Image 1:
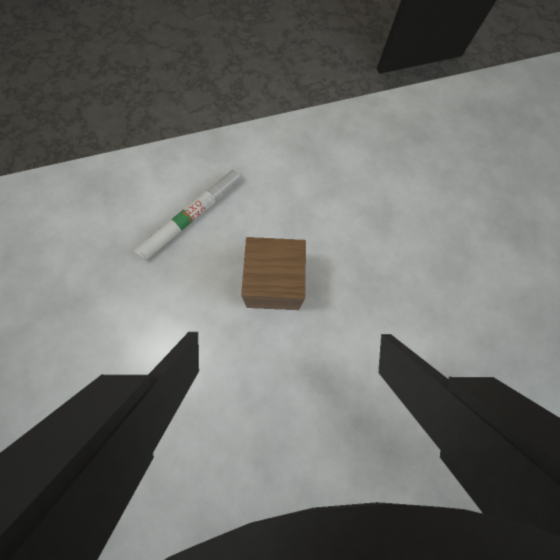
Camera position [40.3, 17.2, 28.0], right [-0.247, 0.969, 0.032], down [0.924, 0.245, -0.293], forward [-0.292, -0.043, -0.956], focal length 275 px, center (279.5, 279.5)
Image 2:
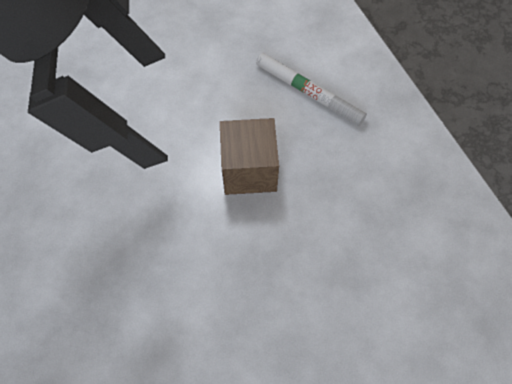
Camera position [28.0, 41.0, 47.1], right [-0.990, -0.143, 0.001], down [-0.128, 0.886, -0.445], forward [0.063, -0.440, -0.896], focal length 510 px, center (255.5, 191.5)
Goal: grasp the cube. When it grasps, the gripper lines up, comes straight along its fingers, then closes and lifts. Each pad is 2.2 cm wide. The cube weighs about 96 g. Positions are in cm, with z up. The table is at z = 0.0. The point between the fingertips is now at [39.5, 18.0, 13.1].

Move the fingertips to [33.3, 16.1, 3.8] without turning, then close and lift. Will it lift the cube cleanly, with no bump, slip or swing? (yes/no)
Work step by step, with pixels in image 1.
Open fingertips: [227, 283] and [330, 284]
Their height above the table: 3.8 cm
Way in: clear.
The fingers overlap it by 2.2 cm from their tips.
Width at the pads: 5.3 cm
Once gripped, the pads press on it head-on.
Weight: about 96 g
Center of mass: [274, 276]
The pads can hold that.
Answer: yes
